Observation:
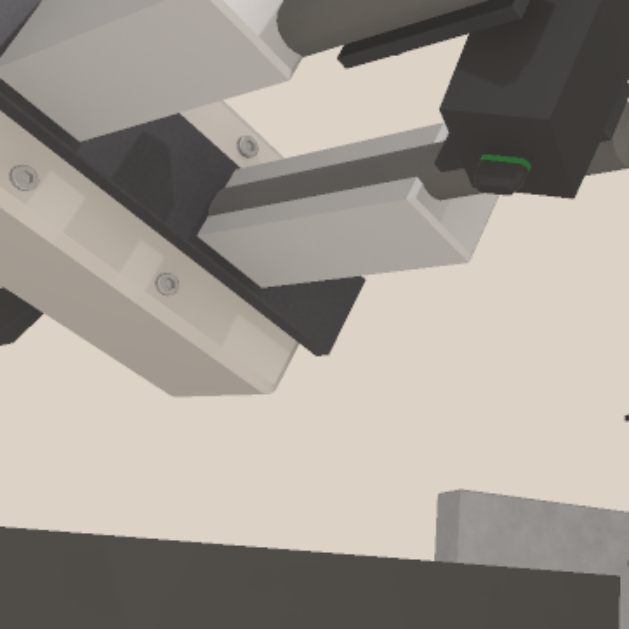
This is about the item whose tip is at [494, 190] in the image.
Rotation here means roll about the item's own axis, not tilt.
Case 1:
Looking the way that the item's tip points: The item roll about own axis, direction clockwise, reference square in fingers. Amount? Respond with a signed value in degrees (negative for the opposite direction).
-22
